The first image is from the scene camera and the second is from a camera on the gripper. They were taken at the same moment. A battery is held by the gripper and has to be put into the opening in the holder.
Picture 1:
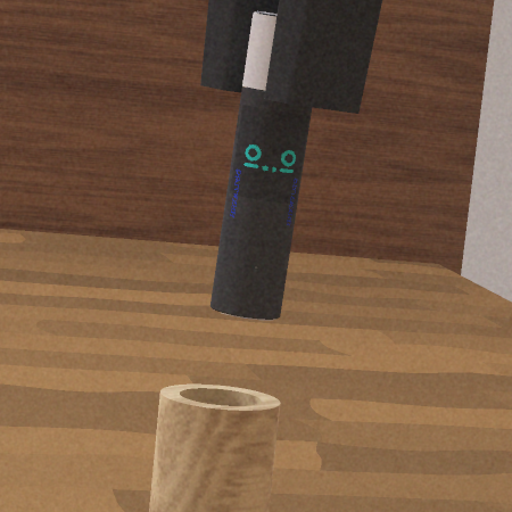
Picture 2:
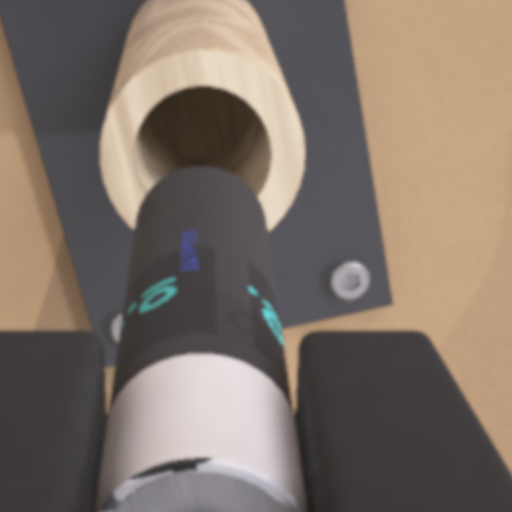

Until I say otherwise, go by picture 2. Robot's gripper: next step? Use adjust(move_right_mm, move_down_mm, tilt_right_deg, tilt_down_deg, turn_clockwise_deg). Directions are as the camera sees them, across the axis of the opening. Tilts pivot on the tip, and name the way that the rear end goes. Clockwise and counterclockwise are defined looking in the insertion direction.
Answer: adjust(0.3, -2.6, 1, -3, 0)
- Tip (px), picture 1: [244, 313]
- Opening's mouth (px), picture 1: [220, 397]
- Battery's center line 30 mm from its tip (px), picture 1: [274, 112]
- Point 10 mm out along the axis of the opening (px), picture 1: [227, 331]
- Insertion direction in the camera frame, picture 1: [-0.11, 0.98, 0.18]
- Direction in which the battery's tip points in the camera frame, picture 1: [-0.16, 0.97, 0.17]
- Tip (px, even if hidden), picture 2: [201, 230]
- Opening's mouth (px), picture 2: [202, 157]
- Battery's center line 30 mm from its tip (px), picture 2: [200, 413]
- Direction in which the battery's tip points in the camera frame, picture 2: [0.00, -0.52, 0.85]
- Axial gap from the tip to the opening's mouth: 13 mm
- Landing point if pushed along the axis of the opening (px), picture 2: [199, 186]
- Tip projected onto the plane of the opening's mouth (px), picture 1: [236, 397]
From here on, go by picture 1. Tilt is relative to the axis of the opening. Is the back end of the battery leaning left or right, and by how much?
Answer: Right, 3°
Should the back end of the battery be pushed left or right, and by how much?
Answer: Left, 3°
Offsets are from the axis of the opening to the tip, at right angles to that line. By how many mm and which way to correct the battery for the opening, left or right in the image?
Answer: 2 mm left
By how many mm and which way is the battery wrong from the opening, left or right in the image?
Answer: 2 mm right
